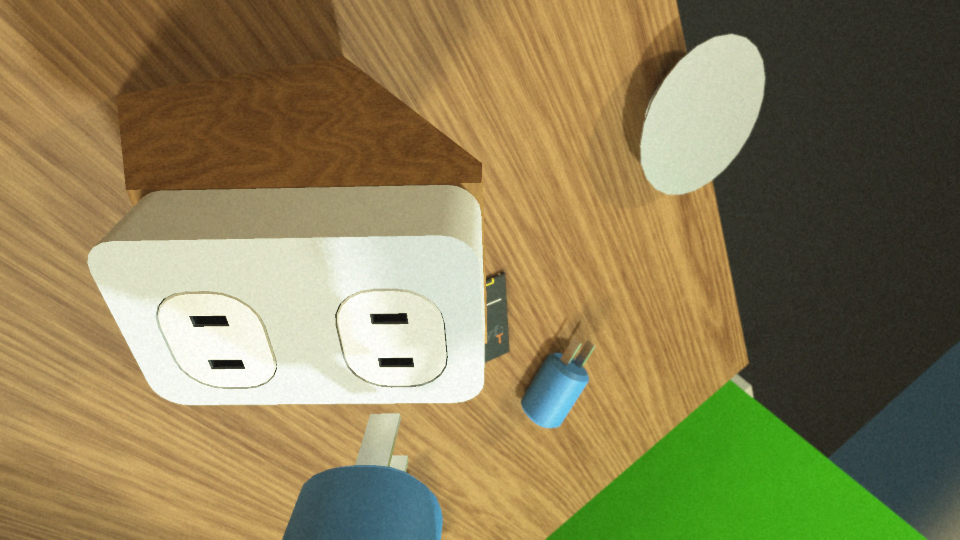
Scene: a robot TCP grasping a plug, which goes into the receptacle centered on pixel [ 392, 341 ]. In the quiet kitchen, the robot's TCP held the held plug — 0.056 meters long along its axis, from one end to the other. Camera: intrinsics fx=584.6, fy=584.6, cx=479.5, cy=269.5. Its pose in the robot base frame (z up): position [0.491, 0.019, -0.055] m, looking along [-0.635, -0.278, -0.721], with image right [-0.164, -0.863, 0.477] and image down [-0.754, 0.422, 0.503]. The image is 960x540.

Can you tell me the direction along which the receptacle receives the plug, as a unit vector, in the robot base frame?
[-0.07, -0.49, -0.87]
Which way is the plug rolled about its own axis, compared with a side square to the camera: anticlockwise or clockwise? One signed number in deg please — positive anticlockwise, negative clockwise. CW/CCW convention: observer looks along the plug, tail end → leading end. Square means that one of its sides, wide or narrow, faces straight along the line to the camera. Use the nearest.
18
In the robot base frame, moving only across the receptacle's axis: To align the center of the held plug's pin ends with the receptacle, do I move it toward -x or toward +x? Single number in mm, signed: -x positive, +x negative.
-17
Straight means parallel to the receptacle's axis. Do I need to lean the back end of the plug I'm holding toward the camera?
No.
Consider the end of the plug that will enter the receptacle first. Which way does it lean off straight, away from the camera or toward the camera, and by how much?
Away from the camera, 4°
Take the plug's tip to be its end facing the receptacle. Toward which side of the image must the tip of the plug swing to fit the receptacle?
Left
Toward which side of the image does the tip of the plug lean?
Right
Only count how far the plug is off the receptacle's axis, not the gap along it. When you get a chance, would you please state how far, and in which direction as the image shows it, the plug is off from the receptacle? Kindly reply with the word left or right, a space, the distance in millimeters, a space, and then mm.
right 3 mm
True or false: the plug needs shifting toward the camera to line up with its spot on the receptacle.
True
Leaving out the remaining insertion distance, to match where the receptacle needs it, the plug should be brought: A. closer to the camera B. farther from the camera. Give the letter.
A
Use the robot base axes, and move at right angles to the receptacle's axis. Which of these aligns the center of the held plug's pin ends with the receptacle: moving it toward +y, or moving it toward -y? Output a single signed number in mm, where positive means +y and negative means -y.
-4
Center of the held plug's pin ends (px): (390, 436)
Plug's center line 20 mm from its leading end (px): (370, 517)
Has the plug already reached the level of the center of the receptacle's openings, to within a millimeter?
No
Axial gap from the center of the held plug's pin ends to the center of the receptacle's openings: 11 mm
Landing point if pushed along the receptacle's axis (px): (397, 396)
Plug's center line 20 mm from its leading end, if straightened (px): (375, 522)
